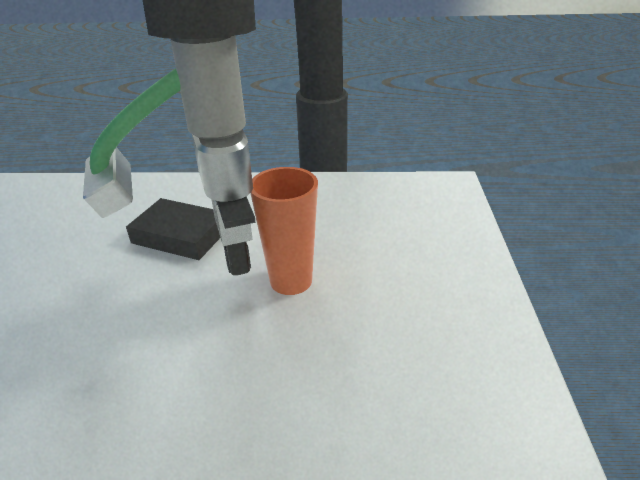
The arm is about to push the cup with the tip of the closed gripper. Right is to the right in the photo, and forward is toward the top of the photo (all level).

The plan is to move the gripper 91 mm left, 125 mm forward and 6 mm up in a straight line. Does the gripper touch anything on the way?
No
